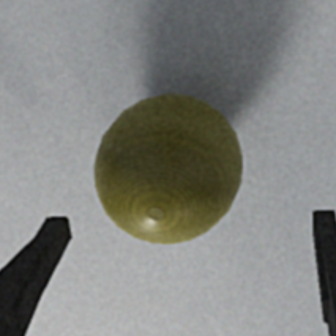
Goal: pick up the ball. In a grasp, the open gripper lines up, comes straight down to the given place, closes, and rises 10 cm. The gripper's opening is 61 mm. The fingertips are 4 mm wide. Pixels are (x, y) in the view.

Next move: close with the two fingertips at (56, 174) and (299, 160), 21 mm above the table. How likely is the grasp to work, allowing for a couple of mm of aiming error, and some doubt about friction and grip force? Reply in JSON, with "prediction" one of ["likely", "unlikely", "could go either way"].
{"prediction": "likely"}
